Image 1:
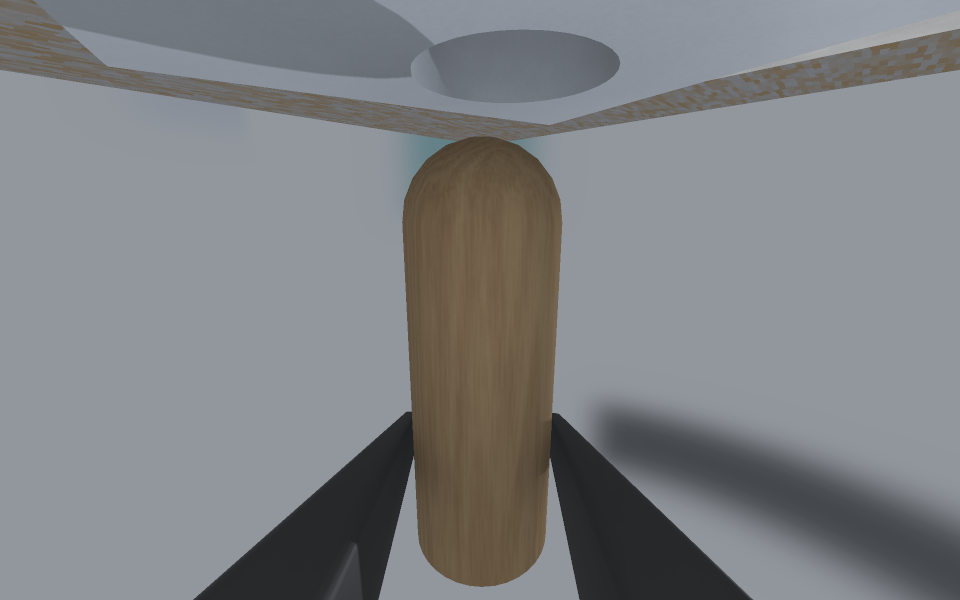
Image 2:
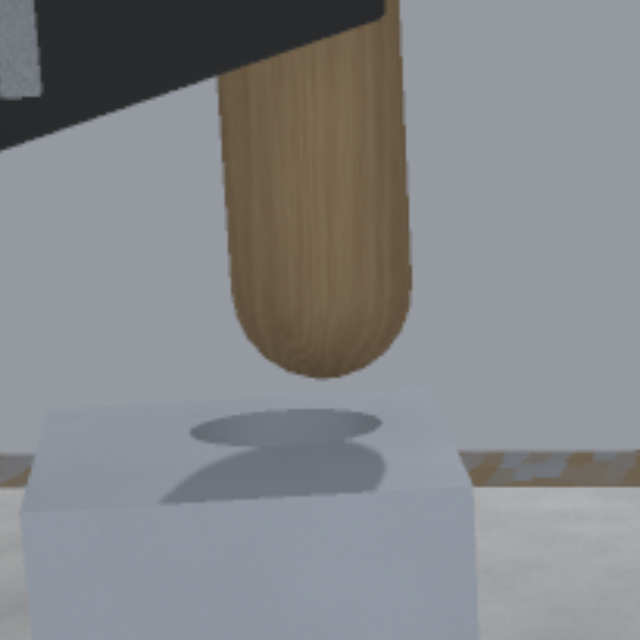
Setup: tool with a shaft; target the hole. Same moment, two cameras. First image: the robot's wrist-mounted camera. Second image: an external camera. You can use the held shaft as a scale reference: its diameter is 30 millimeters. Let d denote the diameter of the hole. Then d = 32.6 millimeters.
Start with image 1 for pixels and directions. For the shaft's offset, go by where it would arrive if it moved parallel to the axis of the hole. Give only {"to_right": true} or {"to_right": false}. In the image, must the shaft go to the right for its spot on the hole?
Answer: {"to_right": true}
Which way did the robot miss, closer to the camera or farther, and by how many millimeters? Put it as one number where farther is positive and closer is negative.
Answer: +5.5 mm
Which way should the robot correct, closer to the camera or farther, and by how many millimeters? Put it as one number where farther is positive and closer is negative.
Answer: -5.5 mm
